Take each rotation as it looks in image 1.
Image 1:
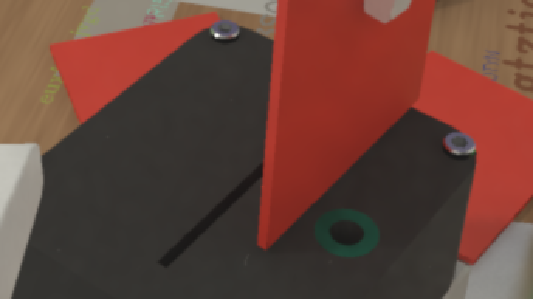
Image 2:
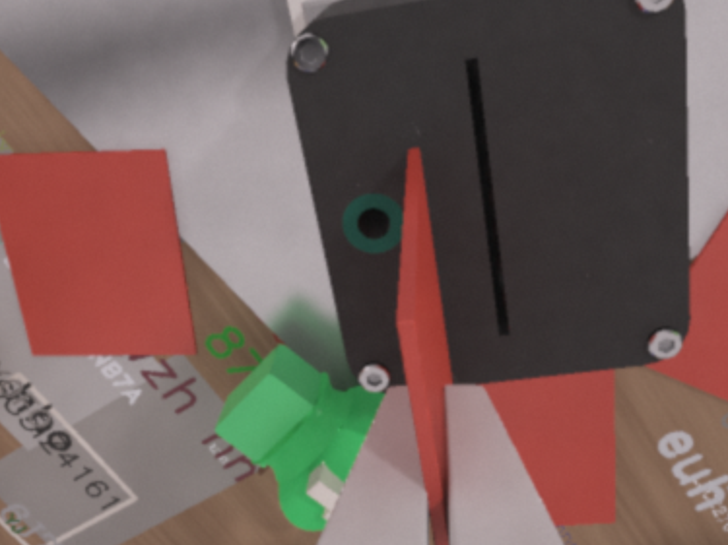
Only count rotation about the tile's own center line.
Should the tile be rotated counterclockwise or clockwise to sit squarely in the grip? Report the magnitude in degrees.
Clockwise, 6 deg
